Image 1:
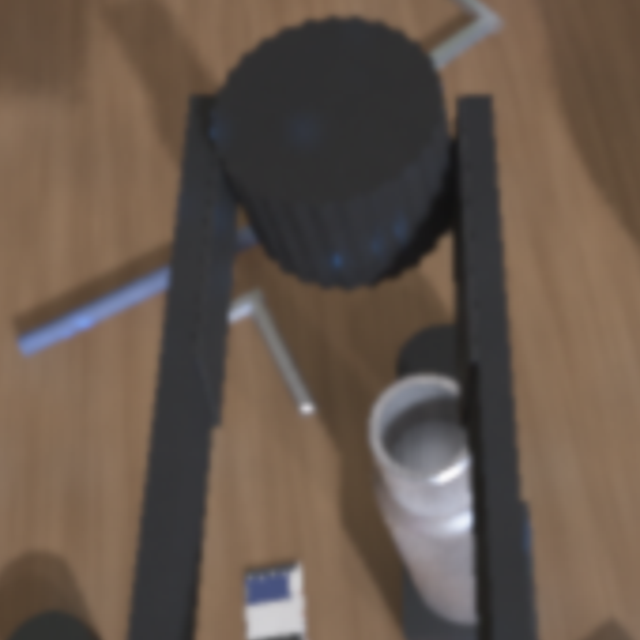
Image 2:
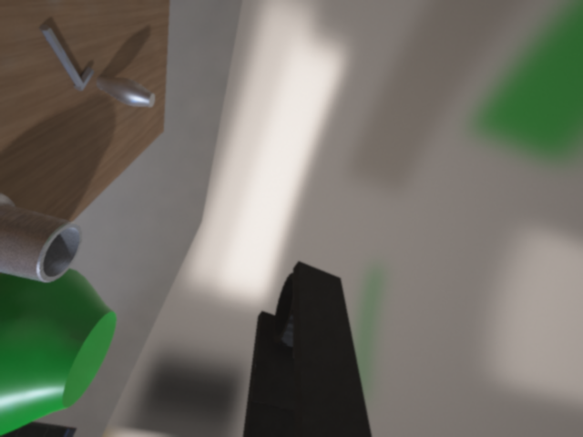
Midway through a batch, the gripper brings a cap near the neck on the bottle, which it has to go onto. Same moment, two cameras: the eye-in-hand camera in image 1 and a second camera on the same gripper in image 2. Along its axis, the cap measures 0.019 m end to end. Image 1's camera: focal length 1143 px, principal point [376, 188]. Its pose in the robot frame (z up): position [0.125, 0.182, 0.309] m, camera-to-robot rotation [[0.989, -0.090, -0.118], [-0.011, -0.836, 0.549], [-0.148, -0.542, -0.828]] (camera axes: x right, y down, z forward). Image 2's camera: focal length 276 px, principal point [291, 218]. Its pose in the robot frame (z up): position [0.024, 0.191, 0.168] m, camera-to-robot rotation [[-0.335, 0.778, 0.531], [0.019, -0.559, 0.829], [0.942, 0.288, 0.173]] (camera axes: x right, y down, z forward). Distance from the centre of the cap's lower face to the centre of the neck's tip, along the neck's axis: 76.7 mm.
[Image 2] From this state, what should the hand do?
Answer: It's lined up and straight, so guide it straight on.
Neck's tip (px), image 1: [423, 426]
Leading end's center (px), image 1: [353, 197]
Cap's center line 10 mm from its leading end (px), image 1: [339, 151]
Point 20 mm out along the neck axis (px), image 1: [410, 381]
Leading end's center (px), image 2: [283, 306]
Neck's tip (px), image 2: [62, 251]
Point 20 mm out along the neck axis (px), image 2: [126, 267]
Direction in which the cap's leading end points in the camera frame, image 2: [-0.94, -0.29, -0.17]
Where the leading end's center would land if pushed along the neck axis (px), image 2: [62, 252]
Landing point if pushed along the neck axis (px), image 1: [424, 426]

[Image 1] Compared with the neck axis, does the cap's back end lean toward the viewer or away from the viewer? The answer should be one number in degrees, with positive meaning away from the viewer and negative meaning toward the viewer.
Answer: 0
